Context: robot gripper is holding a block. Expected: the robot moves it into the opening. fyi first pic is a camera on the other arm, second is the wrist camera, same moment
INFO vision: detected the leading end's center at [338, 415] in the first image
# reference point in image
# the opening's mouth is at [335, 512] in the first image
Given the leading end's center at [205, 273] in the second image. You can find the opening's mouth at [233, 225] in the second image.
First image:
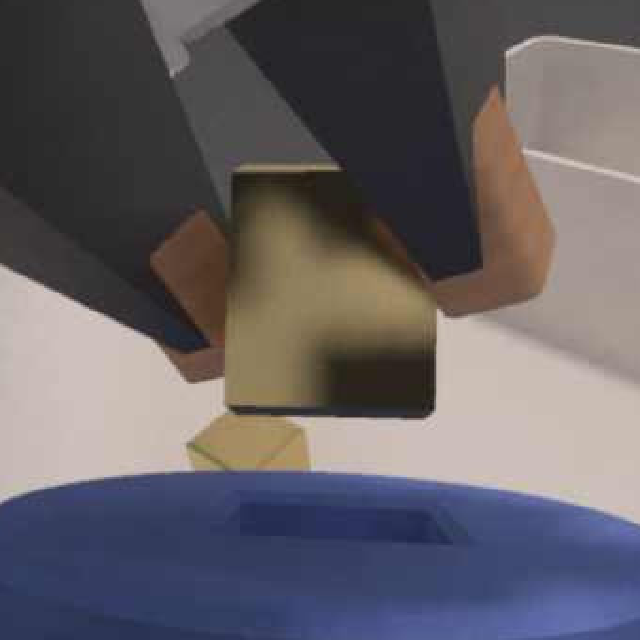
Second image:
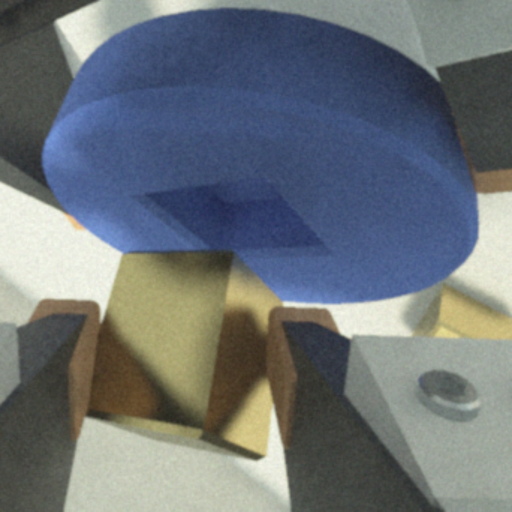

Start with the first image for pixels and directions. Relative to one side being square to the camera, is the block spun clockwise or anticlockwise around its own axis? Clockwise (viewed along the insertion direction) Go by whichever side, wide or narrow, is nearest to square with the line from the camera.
Clockwise

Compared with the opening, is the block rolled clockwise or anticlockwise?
Clockwise

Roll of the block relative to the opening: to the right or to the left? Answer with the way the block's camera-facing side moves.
Left

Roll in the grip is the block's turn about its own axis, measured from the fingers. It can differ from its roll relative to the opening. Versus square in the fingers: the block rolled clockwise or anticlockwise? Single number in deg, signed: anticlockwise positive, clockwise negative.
30

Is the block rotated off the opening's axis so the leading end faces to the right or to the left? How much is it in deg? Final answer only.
1 degree right

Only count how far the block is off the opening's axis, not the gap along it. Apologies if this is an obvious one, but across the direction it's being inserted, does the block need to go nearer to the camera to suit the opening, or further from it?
further

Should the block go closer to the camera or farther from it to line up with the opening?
Farther
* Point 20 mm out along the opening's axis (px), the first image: [343, 342]
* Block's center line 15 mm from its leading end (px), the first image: [341, 280]
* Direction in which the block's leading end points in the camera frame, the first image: [-0.03, 1.00, -0.05]
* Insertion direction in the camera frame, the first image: [-0.05, 1.00, -0.04]
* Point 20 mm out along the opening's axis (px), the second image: [210, 335]
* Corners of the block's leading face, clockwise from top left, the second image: [131, 251], [231, 248], [277, 295], [185, 292]
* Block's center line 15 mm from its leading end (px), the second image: [186, 367]
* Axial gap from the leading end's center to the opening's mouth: 12 mm
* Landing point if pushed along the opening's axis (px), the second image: [219, 212]
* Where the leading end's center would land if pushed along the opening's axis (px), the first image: [332, 521]
